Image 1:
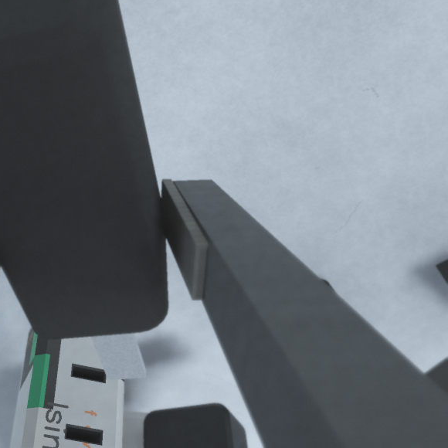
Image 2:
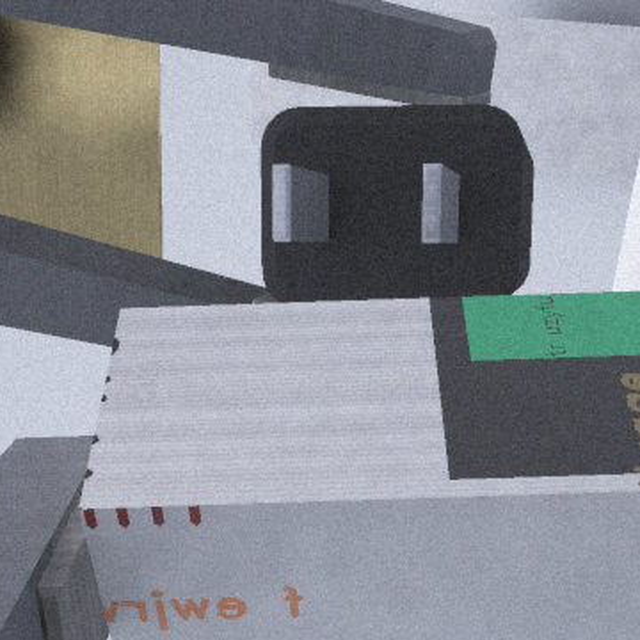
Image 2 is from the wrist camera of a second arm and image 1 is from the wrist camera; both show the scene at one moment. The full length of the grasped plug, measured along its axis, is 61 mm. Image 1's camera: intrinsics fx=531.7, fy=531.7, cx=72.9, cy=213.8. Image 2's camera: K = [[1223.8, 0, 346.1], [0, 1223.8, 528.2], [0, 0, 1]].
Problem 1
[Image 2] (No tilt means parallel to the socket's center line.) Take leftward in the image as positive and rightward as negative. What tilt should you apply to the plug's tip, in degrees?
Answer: -10°
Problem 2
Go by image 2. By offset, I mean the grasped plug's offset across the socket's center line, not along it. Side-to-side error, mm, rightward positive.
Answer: 2.5 mm
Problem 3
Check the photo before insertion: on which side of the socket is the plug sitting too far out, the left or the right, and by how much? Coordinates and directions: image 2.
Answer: The right, 2.5 mm
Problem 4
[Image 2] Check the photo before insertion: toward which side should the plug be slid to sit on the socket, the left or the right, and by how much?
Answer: The left, 2.5 mm
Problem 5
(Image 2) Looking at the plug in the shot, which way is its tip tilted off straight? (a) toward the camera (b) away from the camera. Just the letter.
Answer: a
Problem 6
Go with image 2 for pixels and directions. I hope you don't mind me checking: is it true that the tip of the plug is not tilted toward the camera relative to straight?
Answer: No
